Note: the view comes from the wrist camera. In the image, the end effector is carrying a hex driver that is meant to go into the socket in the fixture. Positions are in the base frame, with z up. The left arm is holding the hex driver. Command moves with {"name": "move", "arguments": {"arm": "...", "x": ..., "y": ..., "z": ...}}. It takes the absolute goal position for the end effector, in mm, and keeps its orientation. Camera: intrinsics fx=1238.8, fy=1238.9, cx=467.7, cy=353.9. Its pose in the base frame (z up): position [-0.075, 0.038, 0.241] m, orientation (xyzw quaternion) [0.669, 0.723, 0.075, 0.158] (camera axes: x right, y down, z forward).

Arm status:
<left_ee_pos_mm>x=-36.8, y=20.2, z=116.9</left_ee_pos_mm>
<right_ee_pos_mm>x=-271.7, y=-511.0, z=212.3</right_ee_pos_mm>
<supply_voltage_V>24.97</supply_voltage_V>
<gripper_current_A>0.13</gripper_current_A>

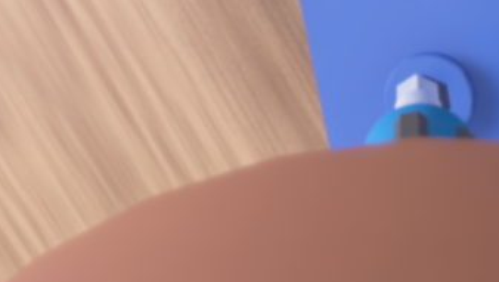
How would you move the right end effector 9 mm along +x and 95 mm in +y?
{"name": "move", "arguments": {"arm": "right", "x": -262.7, "y": -416.0, "z": 212.3}}
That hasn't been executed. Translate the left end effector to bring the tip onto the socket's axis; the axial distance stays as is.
{"name": "move", "arguments": {"arm": "left", "x": -35.0, "y": 20.5, "z": 116.9}}
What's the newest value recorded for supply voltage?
24.97 V
